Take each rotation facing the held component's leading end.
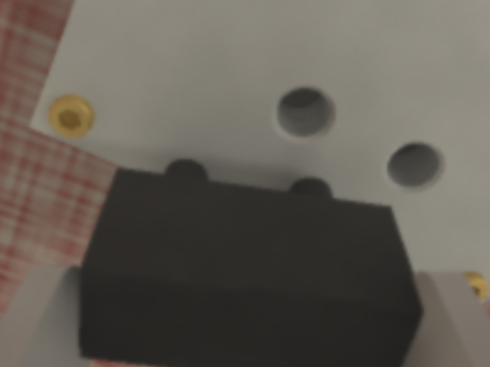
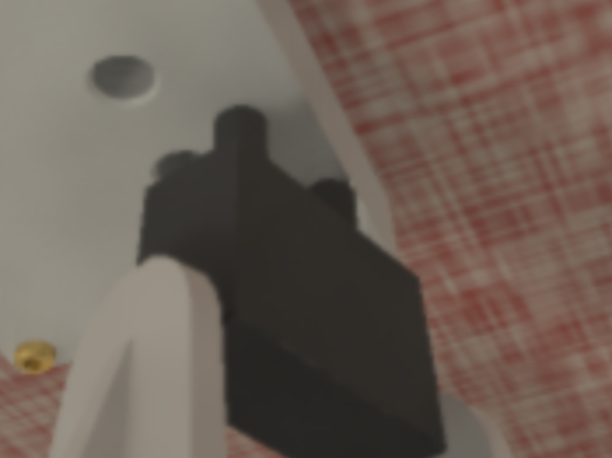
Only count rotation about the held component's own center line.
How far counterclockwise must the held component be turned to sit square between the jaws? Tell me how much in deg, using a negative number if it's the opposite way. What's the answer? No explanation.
-9
